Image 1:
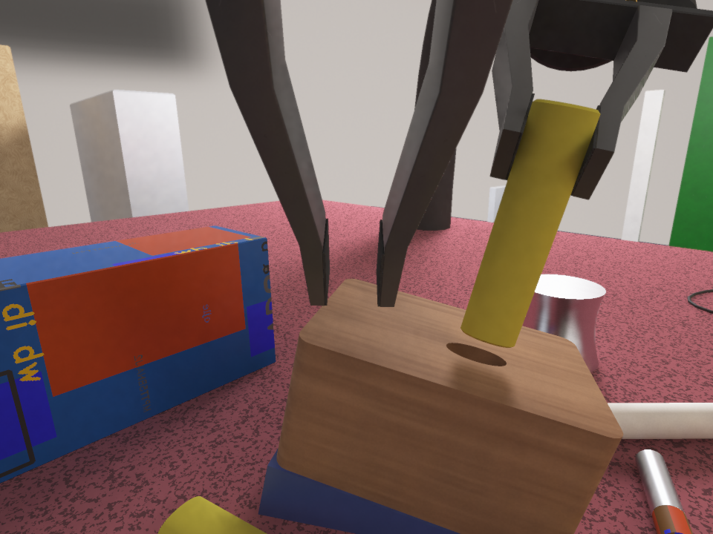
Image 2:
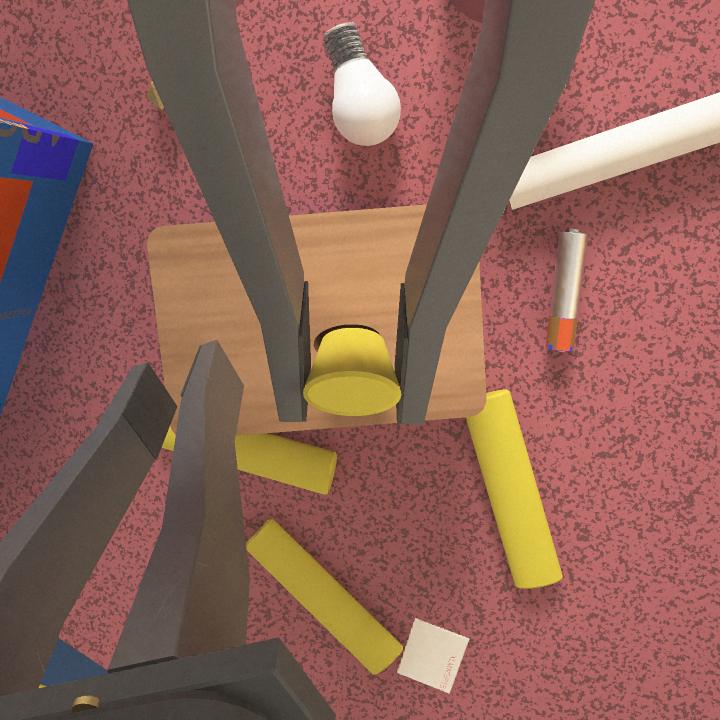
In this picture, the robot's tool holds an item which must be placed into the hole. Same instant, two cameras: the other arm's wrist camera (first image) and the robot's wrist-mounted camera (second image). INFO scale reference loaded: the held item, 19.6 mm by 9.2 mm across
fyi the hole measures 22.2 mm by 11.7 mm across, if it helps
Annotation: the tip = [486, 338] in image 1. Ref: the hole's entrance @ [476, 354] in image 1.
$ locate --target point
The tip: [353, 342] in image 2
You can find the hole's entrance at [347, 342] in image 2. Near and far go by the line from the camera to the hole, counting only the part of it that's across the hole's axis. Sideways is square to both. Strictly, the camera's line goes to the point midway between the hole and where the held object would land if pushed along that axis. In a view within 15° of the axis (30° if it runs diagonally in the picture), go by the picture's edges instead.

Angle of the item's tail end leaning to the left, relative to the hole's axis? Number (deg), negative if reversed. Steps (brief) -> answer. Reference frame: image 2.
Tip at [353, 342]
50 mm back along its center line: [352, 368]
If it were straight, that would be at [352, 368]
The difference has a component of 0.0 px to the right
At about 4.13 px/mm, that's 0.0 / 4.13 = 0.0 mm
Its tail end leans asin(0.0 / 50) = 0° that way
=> 0
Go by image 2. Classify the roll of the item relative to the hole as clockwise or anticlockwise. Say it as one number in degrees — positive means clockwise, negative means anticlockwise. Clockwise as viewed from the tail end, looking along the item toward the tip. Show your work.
Across its tip, its midline runs from [325, 341] to [380, 342]
Matched to the hole, that would run from [325, 344] to [380, 339]
So it's rolled about 6° clockwise
=> 6
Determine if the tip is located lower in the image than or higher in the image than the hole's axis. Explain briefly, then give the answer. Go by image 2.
Tip at [353, 342], hole at [347, 342]
Gap along the axis ≈ 6.7 mm
Pushed straight in, it lands at [353, 339]
Its miss has a component of 3.1 px toward the top of the picture
Scale that way ≈ 3.08 px/mm
Offset = 3.1 / 3.08 = 1.0 mm
=> higher
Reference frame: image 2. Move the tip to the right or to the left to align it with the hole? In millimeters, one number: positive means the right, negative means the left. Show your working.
Tip at [353, 342], hole at [347, 342]
Gap along the axis ≈ 6.7 mm
Pushed straight in, it lands at [353, 339]
Its miss has a component of 5.5 px to the right
Scale that way ≈ 3.1 px/mm
Offset = 5.5 / 3.1 = 1.8 mm
=> -1.8
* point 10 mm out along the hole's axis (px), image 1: [484, 330]
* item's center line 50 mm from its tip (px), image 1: [532, 204]
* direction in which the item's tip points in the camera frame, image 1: [-0.20, 0.93, 0.32]
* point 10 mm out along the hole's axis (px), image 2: [347, 346]
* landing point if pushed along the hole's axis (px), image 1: [481, 354]
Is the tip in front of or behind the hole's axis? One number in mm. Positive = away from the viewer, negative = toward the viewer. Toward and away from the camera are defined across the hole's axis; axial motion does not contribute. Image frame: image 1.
1.2
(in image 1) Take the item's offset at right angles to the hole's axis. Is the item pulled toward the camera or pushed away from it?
pushed
